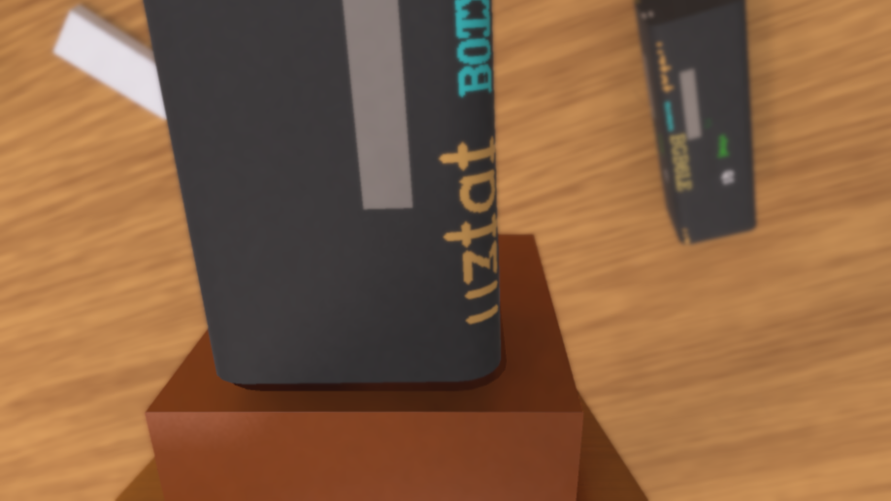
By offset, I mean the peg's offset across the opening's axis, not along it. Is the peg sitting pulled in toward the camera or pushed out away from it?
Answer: Pulled in toward the camera, 10 mm.
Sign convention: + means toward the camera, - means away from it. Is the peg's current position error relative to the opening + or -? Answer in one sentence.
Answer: The error is +.
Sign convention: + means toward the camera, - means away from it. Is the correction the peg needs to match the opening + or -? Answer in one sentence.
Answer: The correction is -.
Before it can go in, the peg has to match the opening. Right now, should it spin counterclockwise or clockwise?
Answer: counterclockwise
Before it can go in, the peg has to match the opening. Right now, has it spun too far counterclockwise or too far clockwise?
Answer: clockwise
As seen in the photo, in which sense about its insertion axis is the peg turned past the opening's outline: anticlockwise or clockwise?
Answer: clockwise
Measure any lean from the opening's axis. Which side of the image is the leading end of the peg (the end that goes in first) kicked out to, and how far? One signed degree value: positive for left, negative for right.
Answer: -2°
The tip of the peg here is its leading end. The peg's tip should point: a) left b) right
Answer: a
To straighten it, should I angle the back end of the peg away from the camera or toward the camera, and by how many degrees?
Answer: Toward the camera, 3 degrees
